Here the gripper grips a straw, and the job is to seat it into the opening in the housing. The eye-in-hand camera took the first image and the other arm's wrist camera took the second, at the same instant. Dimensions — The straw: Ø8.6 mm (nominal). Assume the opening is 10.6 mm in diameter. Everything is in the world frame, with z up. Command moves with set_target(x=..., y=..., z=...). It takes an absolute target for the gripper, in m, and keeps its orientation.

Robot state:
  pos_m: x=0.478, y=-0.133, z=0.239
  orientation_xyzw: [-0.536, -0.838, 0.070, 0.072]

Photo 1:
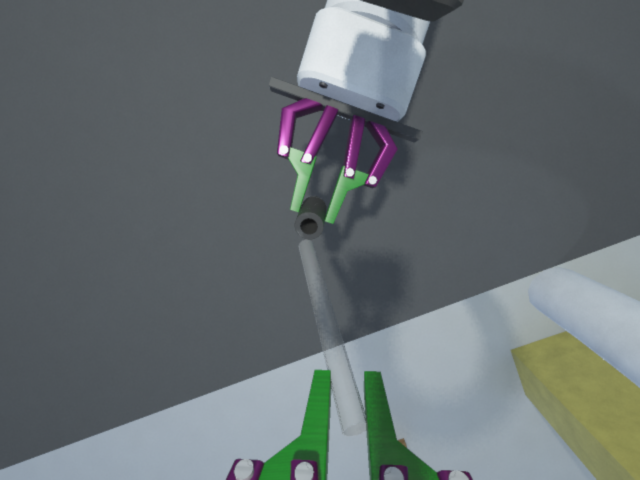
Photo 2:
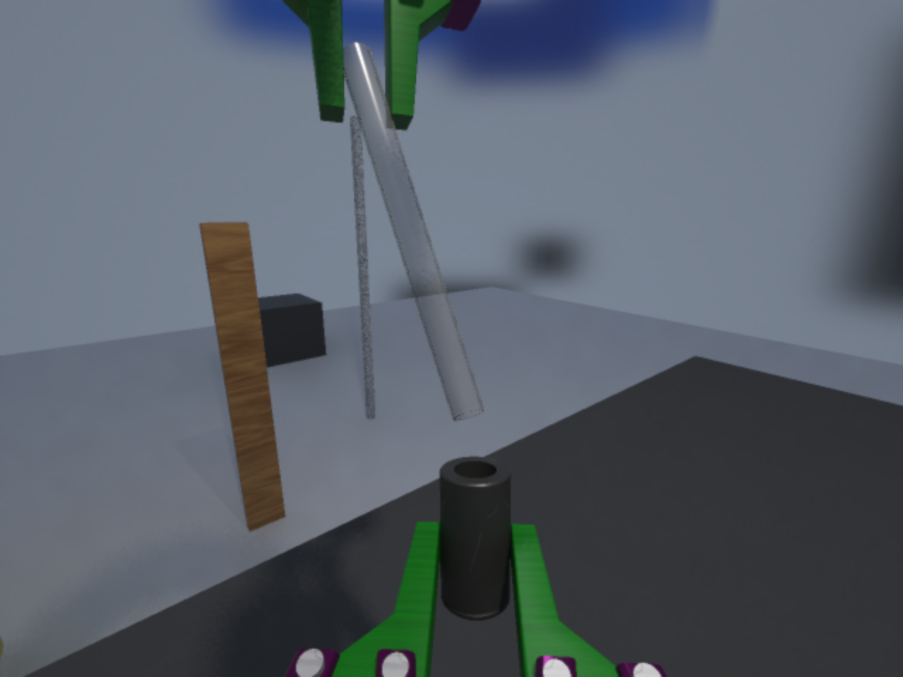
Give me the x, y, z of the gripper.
x=0.478, y=-0.133, z=0.239
